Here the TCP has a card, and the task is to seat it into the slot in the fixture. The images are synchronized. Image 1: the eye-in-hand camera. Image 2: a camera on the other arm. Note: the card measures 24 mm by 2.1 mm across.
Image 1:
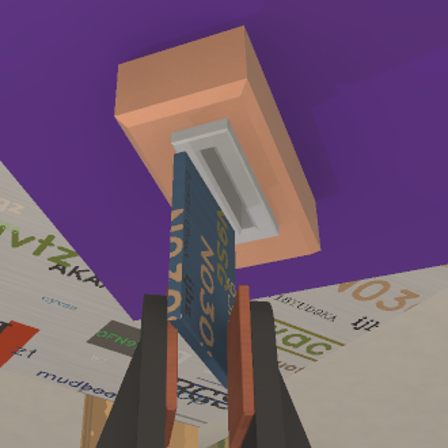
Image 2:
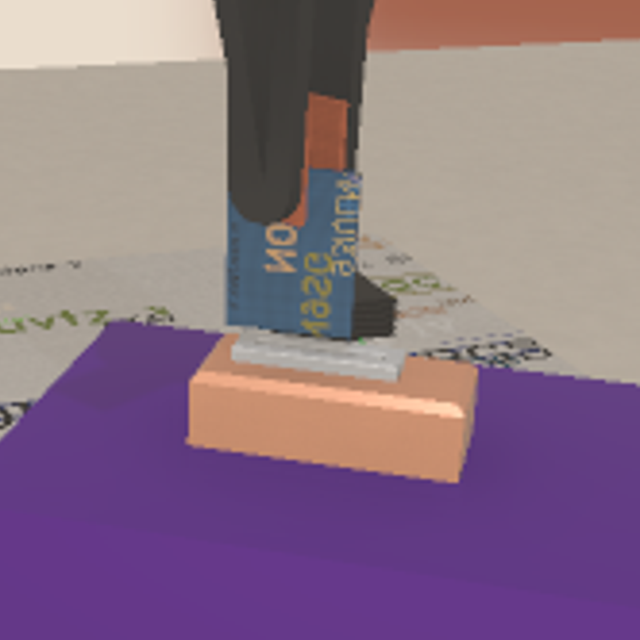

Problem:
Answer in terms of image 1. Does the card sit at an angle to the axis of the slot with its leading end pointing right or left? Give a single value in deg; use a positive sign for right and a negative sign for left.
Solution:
1
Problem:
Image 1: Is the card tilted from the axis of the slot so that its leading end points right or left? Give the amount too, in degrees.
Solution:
1° right
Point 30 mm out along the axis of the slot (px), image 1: [233, 337]
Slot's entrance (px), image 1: [228, 193]
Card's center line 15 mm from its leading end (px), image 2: [291, 255]
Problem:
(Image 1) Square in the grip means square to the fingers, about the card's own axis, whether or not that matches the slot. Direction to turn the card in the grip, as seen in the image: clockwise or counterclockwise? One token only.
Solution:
clockwise
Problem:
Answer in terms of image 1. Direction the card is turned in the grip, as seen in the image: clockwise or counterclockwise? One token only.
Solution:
counterclockwise
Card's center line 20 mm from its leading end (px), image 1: [205, 290]
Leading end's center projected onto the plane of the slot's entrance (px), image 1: [205, 177]
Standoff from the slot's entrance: 3.8 mm
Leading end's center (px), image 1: [206, 194]
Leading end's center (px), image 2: [287, 330]
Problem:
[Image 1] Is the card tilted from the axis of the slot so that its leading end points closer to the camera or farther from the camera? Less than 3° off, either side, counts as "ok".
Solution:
ok
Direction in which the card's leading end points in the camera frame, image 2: [-0.03, 0.92, 0.39]
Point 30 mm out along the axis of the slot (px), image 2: [327, 197]
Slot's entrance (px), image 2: [319, 347]
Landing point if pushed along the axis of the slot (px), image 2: [286, 348]
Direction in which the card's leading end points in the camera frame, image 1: [0.08, -0.81, 0.58]
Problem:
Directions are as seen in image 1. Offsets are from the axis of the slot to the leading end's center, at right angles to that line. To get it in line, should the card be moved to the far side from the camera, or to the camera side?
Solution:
To the far side from the camera, 4.7 mm.
